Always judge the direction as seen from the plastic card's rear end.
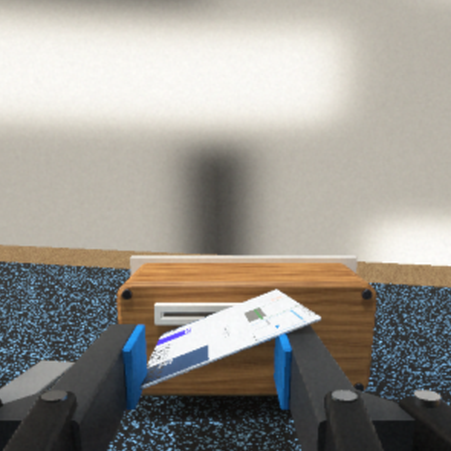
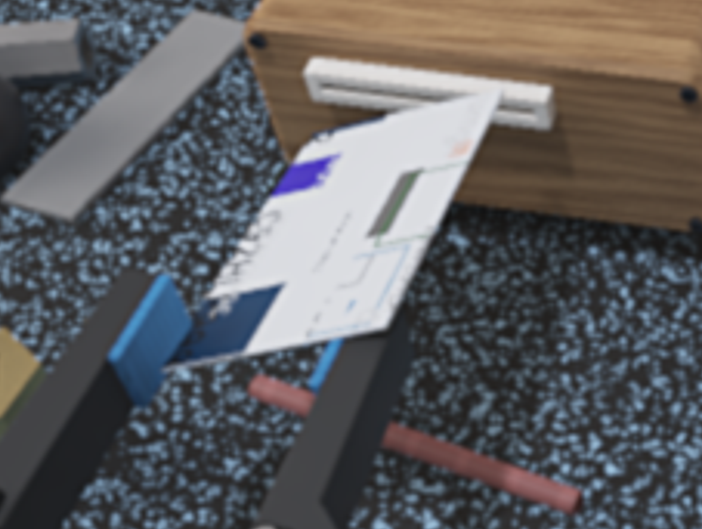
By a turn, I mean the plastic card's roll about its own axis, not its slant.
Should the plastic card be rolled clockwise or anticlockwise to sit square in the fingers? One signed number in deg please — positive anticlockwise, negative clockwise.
-21.1
